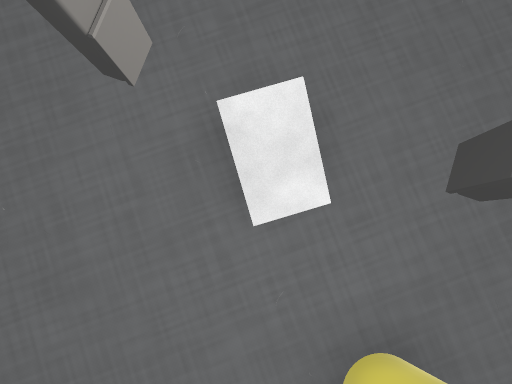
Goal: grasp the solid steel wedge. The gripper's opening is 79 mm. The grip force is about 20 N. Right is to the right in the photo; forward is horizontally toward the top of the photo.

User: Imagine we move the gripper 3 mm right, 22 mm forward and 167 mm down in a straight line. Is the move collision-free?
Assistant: No.
